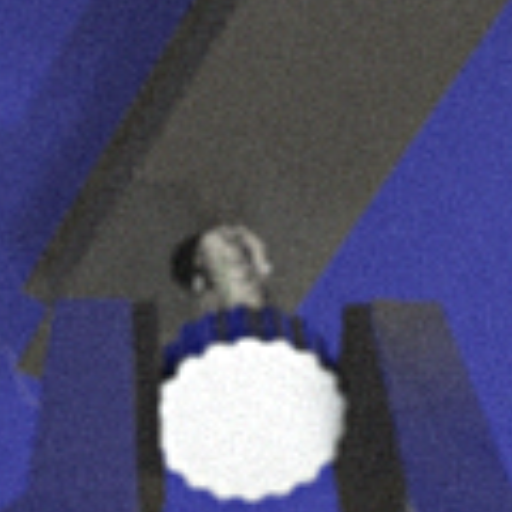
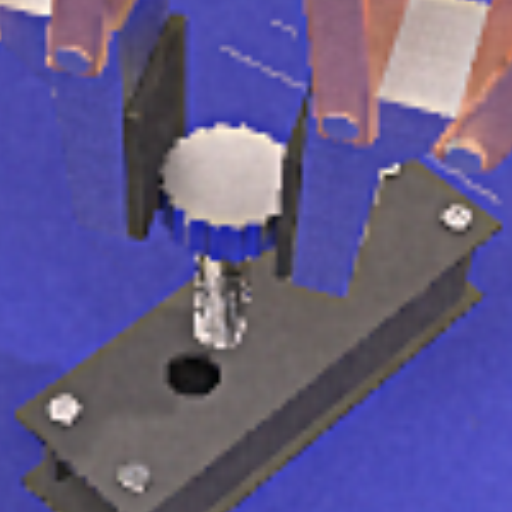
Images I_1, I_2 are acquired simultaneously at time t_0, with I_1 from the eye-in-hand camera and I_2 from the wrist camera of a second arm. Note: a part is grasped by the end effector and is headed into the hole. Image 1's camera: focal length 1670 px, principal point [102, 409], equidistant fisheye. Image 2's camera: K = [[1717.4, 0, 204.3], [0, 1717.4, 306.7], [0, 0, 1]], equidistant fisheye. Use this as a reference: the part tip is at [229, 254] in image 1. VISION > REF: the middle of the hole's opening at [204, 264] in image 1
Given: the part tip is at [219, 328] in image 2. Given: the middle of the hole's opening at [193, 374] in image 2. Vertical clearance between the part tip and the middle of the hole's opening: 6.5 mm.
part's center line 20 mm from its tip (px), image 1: [241, 343]
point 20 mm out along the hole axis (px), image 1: [214, 352]
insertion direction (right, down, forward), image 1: [0.00, -0.57, 0.82]
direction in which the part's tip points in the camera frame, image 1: [0.01, -0.56, 0.83]
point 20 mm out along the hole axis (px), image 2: [196, 295]
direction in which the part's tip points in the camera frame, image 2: [-0.03, 0.61, 0.79]
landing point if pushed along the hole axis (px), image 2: [217, 353]
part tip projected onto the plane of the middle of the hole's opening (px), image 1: [226, 228]

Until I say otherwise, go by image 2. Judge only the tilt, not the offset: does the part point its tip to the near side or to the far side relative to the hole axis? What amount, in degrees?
1° to the near side

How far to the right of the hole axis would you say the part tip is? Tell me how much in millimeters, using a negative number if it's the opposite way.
+4

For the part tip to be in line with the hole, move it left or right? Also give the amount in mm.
4 mm left

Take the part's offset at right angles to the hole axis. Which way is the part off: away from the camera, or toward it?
away

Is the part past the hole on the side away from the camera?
Yes
